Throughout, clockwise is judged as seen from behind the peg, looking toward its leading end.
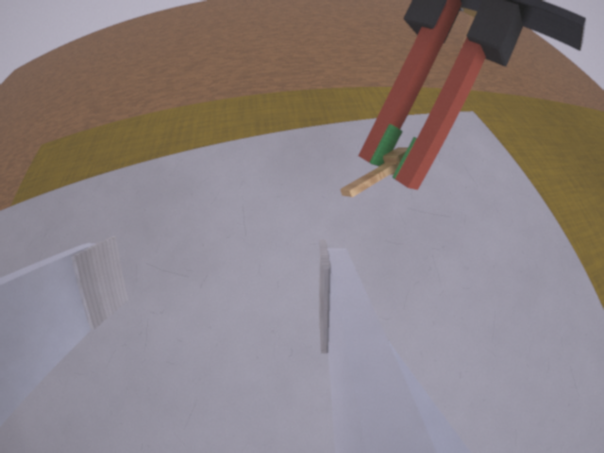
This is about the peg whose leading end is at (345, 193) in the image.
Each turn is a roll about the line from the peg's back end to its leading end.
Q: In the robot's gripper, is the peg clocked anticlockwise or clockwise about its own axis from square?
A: clockwise

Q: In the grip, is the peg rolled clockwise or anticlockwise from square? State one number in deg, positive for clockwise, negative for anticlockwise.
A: 29
